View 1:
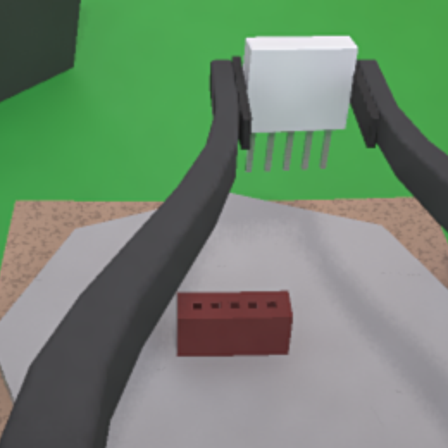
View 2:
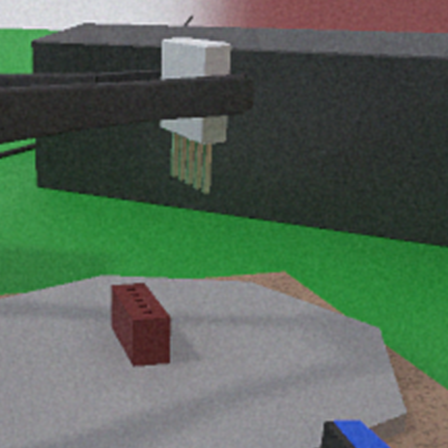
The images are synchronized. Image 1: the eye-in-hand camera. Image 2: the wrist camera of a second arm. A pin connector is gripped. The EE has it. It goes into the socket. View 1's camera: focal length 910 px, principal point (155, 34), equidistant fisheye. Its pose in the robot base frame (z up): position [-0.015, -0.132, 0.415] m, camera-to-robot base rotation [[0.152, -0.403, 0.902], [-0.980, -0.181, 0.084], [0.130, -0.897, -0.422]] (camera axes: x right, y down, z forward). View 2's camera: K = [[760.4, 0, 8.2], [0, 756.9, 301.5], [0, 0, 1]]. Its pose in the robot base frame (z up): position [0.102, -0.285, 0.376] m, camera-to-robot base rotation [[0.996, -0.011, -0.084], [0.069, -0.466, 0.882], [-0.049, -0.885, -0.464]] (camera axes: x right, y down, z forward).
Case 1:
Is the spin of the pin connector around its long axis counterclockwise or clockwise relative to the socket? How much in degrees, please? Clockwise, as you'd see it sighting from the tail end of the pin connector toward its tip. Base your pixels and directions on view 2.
counterclockwise, 7°

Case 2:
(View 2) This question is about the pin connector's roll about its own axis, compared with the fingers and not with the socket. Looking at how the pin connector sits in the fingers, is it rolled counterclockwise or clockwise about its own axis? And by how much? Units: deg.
counterclockwise, 7°

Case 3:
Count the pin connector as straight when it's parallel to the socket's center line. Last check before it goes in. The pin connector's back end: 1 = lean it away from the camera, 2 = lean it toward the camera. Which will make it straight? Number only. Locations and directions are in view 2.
1

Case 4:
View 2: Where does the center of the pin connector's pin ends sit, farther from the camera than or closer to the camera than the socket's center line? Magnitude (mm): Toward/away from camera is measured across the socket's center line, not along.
closer, 6.3 mm

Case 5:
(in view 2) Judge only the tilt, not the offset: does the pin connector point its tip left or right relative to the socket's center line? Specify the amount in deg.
left, 1°

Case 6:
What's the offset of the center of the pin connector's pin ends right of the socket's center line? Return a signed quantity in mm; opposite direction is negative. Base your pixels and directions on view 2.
+9.6

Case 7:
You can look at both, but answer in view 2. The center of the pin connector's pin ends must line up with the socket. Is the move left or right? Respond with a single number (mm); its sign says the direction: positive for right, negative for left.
-9.6
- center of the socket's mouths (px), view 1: (234, 304)
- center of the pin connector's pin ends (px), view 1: (285, 169)
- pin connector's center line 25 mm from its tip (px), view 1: (301, 44)
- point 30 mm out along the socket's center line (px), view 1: (242, 174)
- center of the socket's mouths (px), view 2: (138, 300)
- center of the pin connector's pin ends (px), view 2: (189, 183)
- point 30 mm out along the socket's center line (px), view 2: (138, 157)
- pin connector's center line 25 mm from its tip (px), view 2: (194, 44)
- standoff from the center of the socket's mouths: 25.9 mm
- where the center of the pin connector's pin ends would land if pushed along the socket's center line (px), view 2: (186, 311)
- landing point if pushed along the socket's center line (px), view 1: (275, 278)
